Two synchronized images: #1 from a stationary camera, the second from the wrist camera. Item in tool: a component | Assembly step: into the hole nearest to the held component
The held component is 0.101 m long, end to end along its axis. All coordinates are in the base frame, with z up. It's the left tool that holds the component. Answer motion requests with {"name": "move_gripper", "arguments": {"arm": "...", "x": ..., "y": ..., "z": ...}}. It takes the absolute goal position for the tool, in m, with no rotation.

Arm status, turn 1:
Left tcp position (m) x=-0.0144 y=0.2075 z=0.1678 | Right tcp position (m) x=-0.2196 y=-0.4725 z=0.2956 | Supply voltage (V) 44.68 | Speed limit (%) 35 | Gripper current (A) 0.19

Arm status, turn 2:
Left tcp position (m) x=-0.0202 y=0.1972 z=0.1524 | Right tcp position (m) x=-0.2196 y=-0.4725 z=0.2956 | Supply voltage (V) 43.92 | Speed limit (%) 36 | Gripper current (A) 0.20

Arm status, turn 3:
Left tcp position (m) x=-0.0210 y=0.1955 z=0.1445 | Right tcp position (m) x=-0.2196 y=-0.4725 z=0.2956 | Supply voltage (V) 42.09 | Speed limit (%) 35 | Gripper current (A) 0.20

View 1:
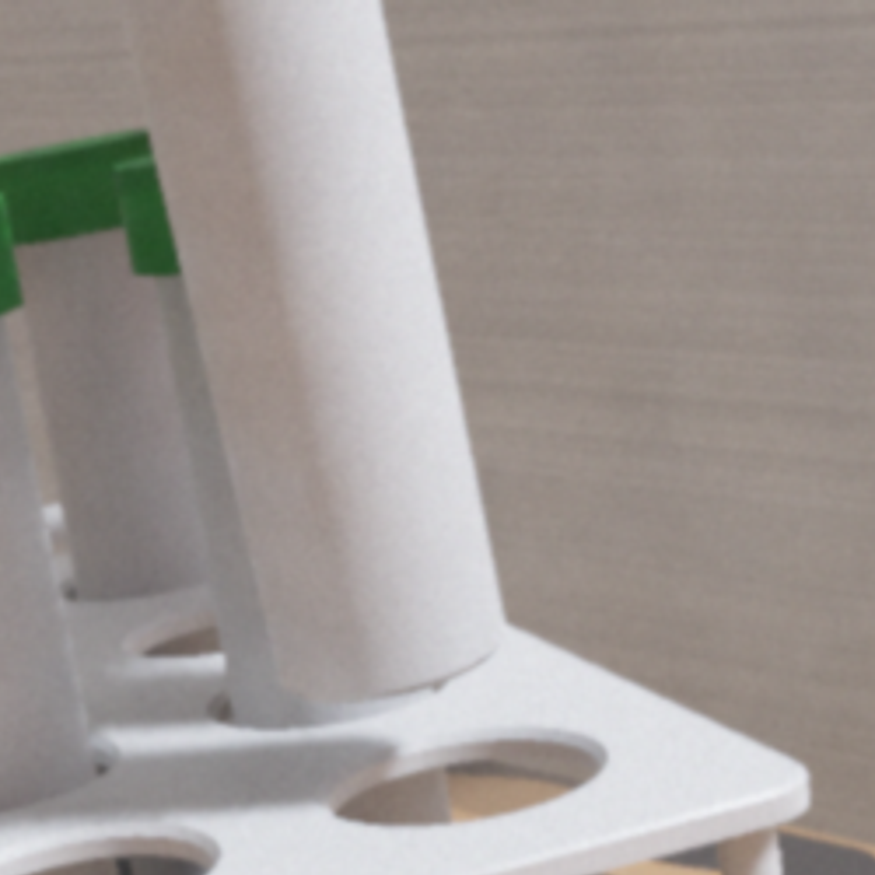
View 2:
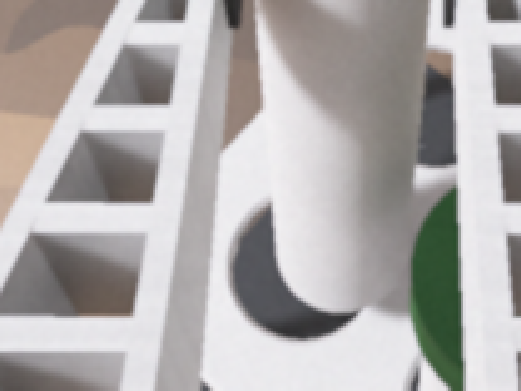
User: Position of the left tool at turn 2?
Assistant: x=-0.0202 y=0.1972 z=0.1524
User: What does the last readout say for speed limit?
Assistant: 35%
